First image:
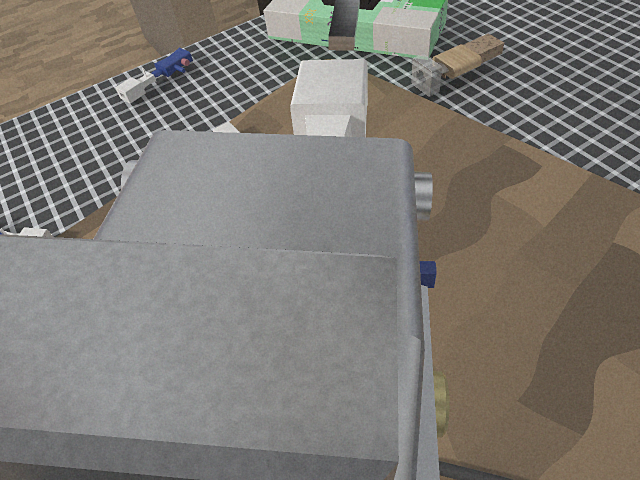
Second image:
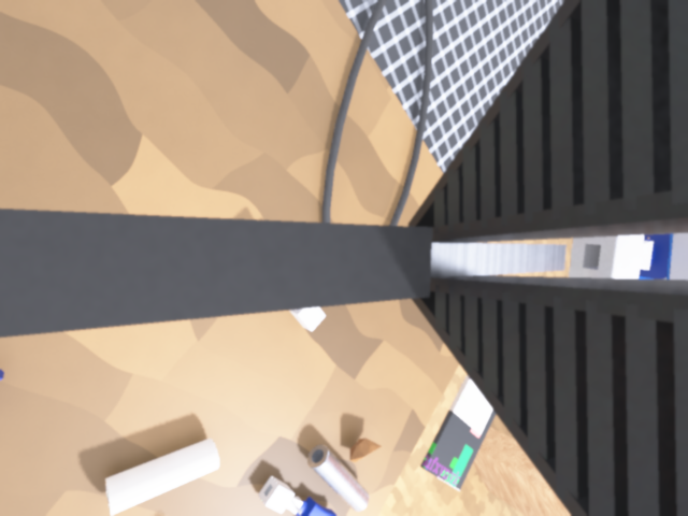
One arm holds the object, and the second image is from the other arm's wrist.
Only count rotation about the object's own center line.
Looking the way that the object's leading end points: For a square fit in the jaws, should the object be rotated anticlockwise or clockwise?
Clockwise
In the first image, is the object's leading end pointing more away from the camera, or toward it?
Away
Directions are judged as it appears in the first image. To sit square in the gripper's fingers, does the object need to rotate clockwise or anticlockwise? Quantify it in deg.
Clockwise, 3°
